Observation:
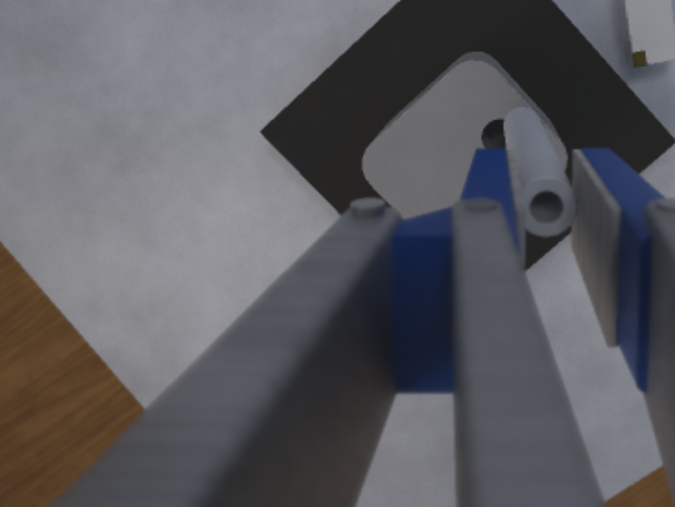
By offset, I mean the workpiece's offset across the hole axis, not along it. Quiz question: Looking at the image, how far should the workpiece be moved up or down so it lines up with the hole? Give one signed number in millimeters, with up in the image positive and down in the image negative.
-6 mm

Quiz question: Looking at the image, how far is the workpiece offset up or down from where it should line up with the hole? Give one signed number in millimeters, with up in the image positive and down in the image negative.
+6 mm

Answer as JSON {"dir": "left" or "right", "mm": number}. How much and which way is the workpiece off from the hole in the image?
{"dir": "right", "mm": 7}
